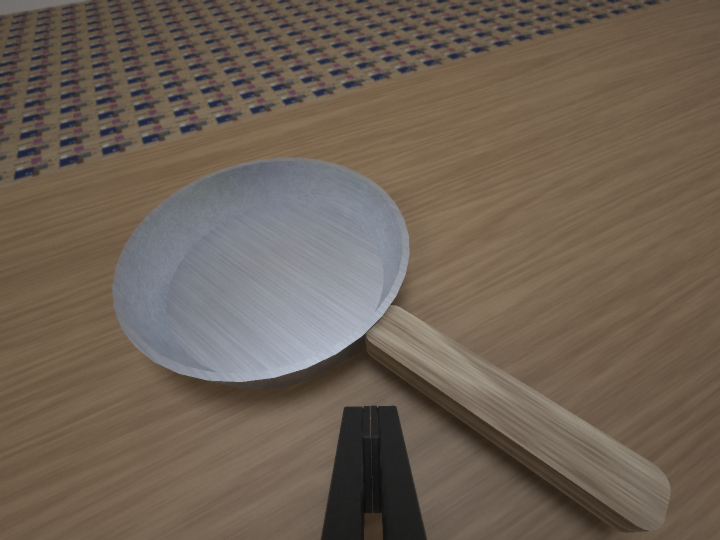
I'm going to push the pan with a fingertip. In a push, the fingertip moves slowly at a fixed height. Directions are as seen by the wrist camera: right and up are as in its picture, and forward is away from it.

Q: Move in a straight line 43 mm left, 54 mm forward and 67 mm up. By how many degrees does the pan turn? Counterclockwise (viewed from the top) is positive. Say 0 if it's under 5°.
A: 0
